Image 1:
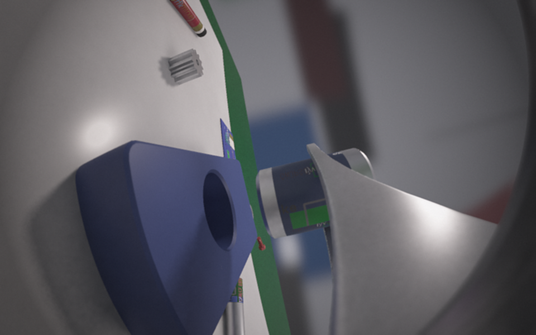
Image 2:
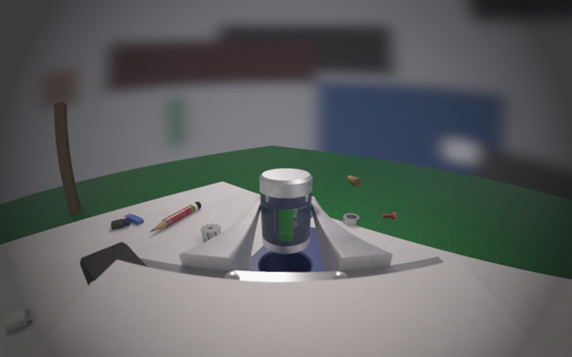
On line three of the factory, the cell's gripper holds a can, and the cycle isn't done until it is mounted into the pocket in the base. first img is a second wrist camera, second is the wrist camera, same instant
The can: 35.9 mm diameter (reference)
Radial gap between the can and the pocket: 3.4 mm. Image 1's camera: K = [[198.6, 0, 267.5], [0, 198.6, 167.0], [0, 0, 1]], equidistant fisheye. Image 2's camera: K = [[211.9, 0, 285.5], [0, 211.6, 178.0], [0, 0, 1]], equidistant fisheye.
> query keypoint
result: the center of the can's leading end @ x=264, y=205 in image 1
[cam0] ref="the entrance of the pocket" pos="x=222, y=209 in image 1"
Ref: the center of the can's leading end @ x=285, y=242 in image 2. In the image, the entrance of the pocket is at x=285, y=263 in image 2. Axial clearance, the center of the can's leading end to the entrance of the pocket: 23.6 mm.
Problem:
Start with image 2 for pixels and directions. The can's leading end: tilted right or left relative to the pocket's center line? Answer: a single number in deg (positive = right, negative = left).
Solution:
0
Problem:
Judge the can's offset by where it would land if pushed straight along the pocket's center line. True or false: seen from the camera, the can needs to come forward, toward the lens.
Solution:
False
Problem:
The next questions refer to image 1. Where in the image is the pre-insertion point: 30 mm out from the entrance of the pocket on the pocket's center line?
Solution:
x=276, y=198
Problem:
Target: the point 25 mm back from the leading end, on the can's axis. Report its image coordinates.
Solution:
x=312, y=194
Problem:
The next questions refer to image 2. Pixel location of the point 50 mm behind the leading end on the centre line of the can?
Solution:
x=285, y=179
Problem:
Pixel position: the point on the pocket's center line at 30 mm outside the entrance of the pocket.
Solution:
x=285, y=233
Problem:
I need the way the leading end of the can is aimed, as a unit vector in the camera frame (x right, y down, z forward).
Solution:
[0.00, 0.96, 0.27]
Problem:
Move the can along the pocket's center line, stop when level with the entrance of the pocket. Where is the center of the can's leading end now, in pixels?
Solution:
x=285, y=265
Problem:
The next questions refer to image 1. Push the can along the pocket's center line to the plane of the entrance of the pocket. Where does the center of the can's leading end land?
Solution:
x=222, y=213
